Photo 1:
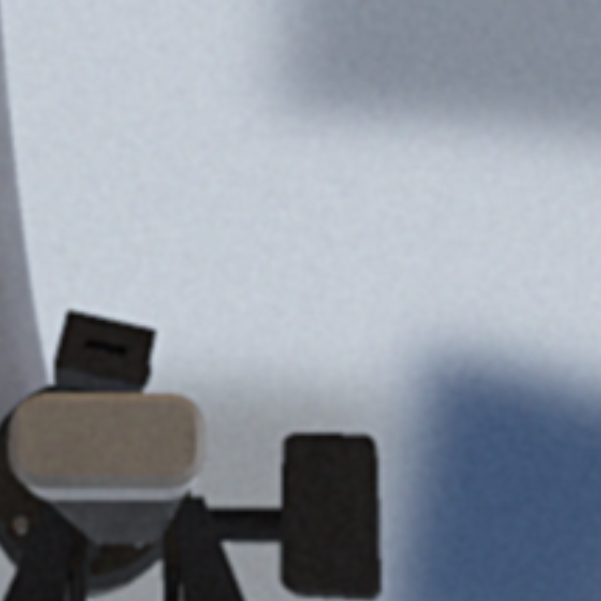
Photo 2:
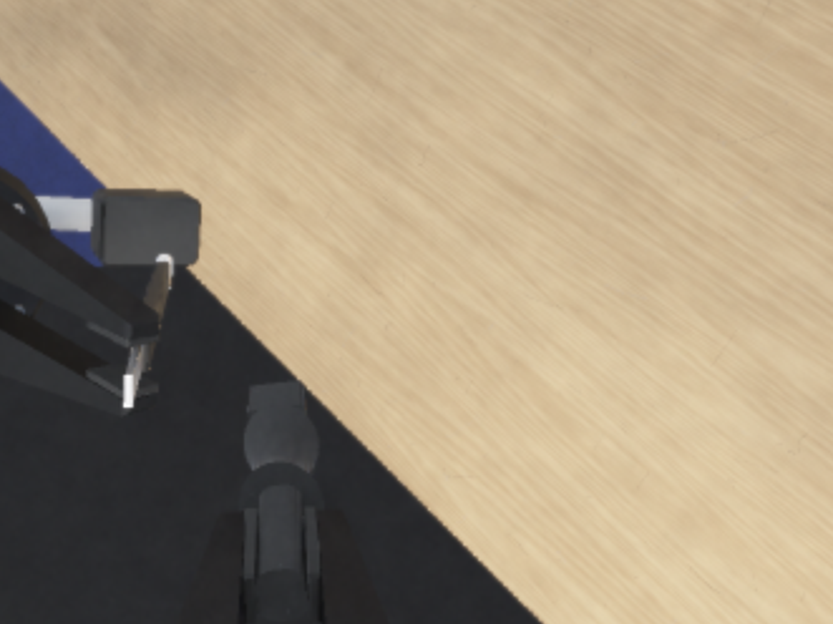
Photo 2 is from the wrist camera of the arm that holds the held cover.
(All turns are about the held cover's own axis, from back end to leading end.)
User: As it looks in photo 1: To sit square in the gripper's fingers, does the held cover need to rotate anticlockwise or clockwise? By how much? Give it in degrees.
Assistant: 6° anticlockwise
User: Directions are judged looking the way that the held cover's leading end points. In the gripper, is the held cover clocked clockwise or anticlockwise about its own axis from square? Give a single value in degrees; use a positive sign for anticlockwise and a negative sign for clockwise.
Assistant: 6
